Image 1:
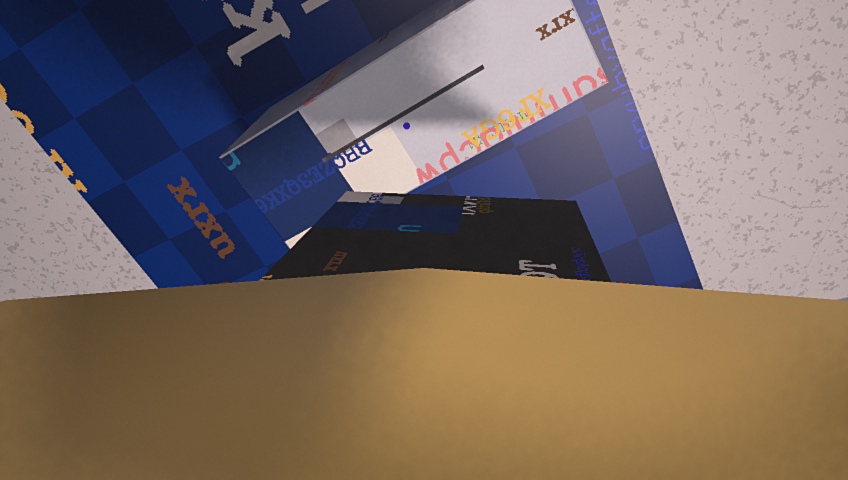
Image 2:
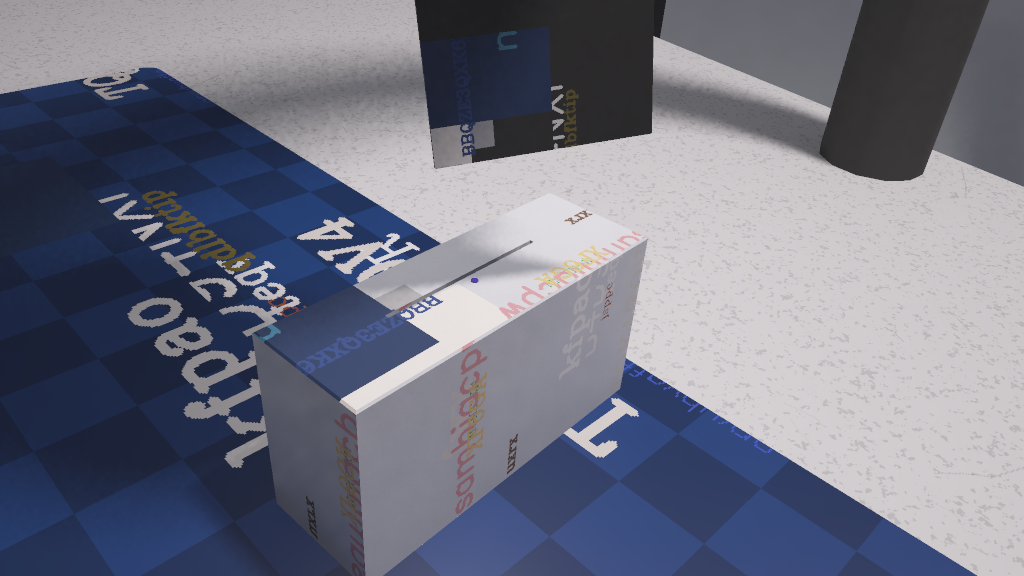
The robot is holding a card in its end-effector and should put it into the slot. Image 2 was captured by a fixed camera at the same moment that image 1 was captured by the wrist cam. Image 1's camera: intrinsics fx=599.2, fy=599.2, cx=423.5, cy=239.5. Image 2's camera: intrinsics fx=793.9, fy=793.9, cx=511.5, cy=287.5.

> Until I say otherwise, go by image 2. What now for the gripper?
Tilt the card's tail end 8° right and 5° to the near side, pivoting on its tip. Turn it 31° counterclockwise, as seen from its tail end. Move the card 18 mm left and 3 mm to the far side. Then guide it straight in.
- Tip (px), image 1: (458, 197)
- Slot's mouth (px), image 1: (400, 115)
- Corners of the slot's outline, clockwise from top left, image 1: (324, 157), (479, 66), (481, 70), (327, 161)
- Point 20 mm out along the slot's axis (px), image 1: (395, 136)
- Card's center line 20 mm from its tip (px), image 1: (452, 222)
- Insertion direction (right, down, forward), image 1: [0.03, -0.45, 0.89]
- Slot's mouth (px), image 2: (465, 275)
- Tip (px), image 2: (546, 150)
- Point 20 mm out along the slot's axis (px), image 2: (467, 209)
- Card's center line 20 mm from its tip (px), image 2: (542, 64)
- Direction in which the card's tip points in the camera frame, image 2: [0.07, 0.88, 0.47]
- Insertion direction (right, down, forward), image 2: [-0.07, 0.83, 0.56]
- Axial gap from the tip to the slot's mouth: 39 mm
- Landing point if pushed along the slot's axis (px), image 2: (533, 287)
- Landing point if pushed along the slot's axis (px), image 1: (455, 146)
